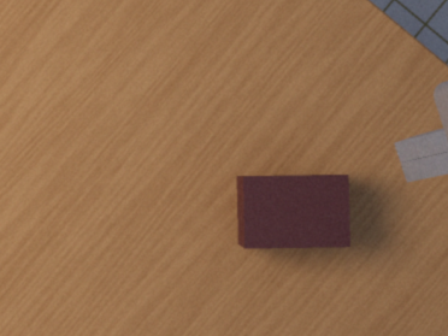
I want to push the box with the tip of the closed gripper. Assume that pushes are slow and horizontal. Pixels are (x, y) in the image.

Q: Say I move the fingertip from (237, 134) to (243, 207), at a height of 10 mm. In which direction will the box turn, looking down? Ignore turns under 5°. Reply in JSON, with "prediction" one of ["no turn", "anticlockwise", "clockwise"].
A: {"prediction": "anticlockwise"}
